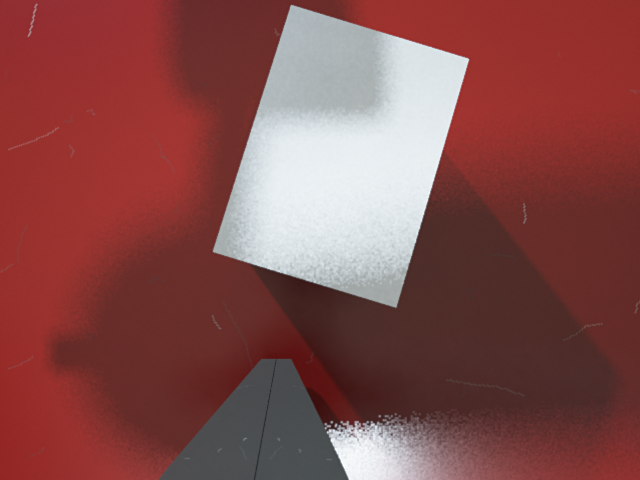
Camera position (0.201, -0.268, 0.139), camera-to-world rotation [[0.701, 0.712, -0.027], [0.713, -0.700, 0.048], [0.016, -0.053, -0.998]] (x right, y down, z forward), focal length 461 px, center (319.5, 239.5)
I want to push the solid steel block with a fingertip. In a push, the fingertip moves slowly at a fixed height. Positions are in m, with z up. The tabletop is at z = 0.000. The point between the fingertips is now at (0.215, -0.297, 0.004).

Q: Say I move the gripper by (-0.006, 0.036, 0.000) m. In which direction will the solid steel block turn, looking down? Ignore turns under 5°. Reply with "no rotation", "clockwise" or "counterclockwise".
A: counterclockwise
